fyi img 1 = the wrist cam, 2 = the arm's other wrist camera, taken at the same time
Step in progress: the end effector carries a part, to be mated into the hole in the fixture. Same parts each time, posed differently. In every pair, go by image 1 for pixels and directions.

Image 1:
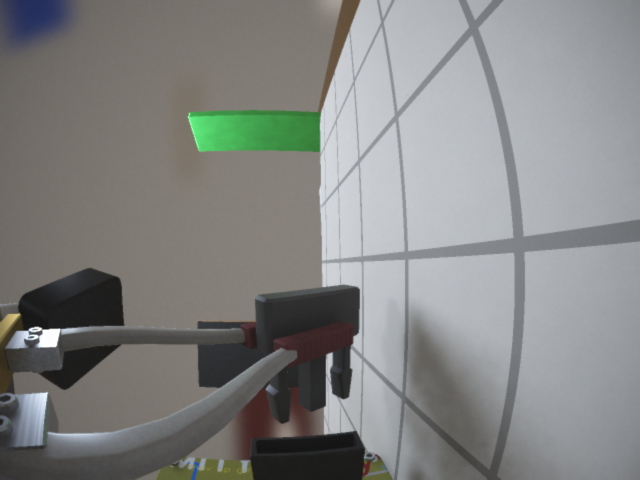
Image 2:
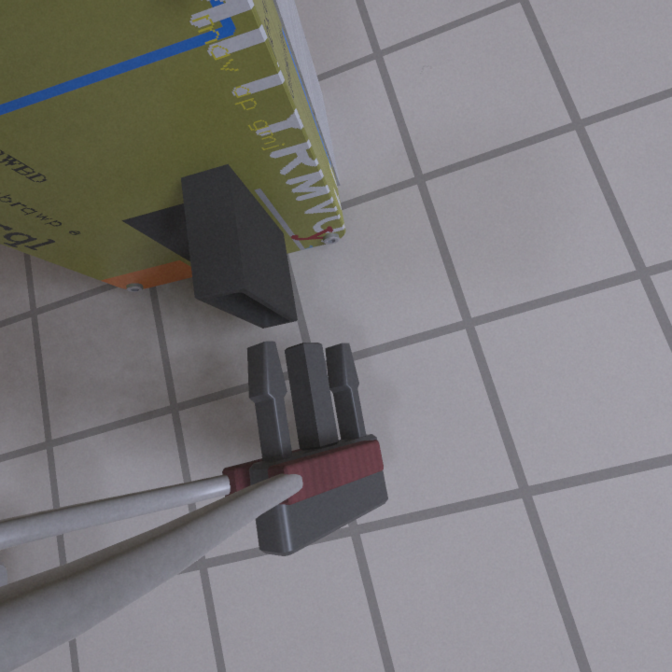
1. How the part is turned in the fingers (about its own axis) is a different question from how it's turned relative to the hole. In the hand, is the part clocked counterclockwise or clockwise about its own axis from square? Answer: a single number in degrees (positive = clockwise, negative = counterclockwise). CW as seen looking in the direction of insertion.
6
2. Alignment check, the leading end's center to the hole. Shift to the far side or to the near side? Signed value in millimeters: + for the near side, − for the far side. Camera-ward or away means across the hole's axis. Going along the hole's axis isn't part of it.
10.4
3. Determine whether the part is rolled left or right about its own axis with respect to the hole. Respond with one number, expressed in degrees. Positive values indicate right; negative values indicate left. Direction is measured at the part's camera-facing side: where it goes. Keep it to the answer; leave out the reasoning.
30
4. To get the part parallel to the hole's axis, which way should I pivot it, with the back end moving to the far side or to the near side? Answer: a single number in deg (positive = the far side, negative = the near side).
0
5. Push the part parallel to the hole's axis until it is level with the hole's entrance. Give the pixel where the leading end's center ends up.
(312, 428)
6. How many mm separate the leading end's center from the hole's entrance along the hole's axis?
10.3 mm

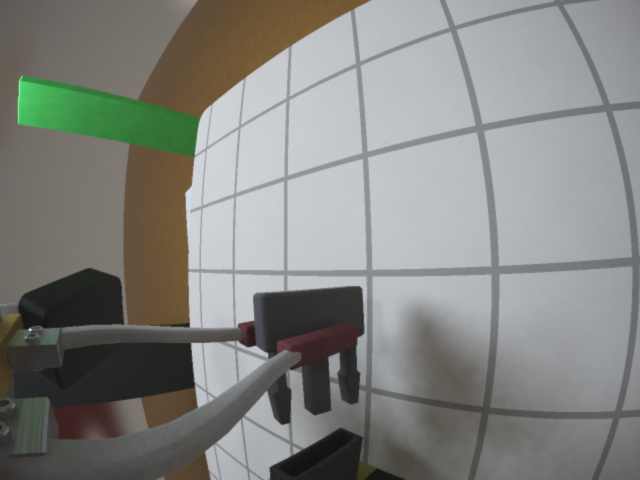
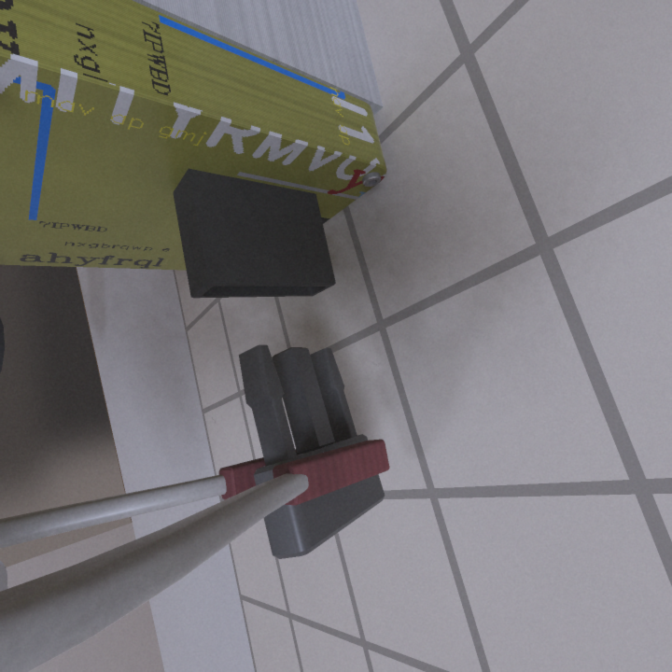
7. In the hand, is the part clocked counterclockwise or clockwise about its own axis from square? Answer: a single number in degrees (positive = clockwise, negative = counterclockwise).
14
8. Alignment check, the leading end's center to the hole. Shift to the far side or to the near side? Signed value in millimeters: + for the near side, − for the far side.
2.4
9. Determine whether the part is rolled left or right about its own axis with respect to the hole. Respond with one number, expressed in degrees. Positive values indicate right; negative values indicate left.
-19
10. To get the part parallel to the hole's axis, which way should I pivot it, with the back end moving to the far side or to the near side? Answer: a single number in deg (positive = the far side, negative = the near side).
-4
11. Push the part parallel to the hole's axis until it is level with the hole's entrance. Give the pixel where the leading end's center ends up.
(315, 447)
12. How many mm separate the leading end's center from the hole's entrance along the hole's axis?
17.5 mm

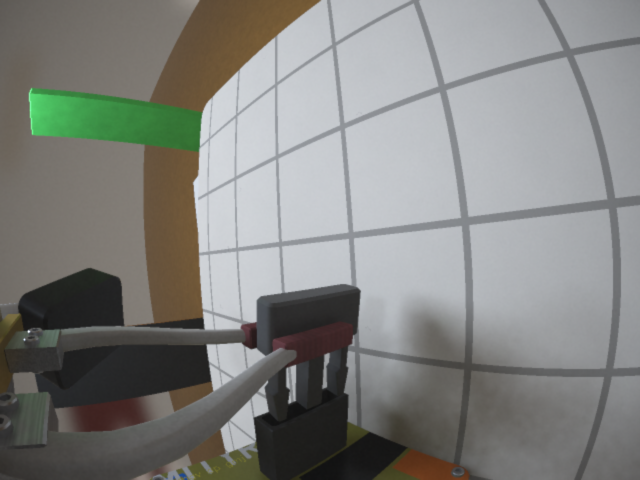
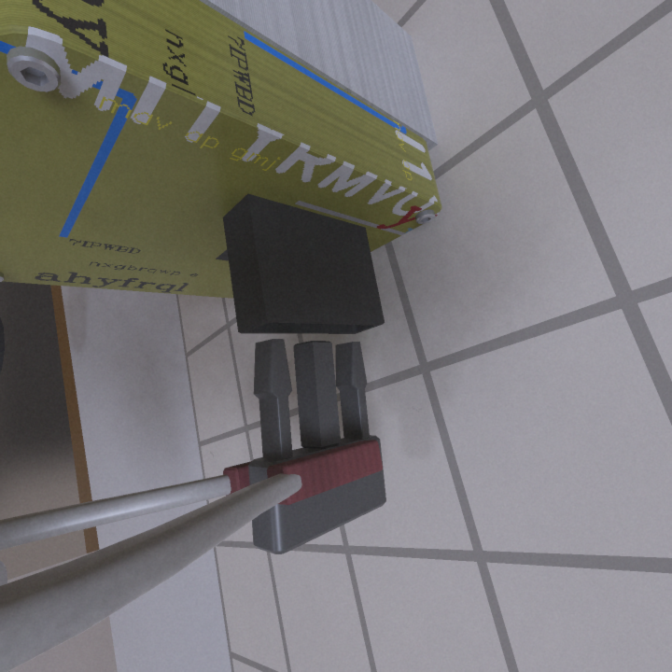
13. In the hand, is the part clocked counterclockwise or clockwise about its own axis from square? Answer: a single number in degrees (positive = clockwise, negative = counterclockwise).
4
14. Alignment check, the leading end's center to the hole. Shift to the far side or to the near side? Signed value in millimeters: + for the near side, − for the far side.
-2.3
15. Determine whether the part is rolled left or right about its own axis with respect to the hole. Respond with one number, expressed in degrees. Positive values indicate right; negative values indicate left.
-4
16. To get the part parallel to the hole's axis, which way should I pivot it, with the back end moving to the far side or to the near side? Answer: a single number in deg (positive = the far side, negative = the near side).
5
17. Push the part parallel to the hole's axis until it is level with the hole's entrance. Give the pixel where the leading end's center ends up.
(308, 409)
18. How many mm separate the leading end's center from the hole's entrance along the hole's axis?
2.9 mm

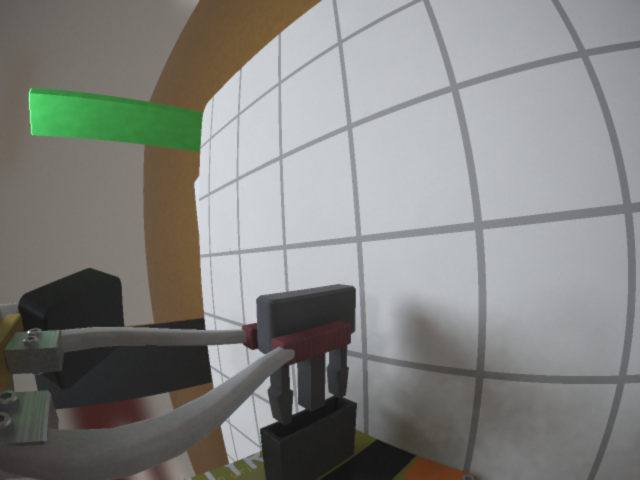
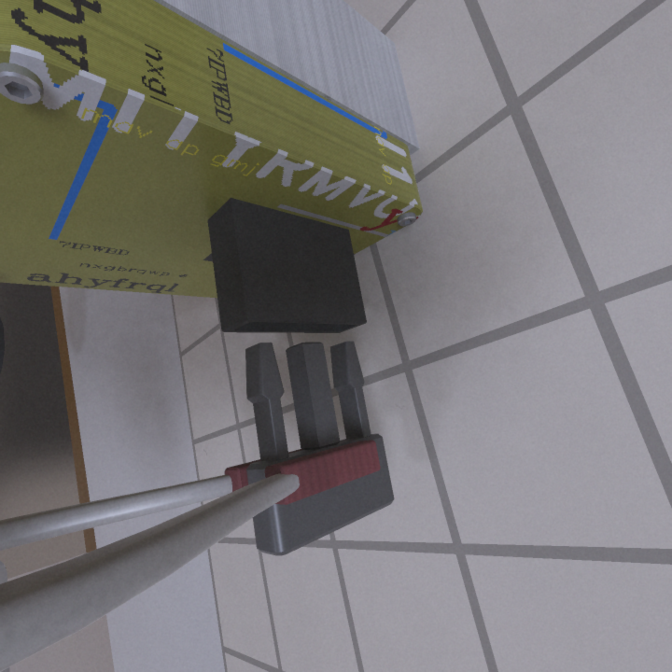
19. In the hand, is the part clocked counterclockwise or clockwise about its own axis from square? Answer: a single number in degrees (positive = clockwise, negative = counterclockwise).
0
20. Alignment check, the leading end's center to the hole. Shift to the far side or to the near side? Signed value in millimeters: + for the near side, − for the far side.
0.0
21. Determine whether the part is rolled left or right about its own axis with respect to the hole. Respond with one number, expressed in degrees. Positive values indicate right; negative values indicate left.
0
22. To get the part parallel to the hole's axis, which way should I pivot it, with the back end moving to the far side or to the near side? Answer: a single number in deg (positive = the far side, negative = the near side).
0
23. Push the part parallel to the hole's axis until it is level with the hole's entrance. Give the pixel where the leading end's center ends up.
(311, 415)
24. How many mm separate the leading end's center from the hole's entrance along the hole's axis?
4.6 mm
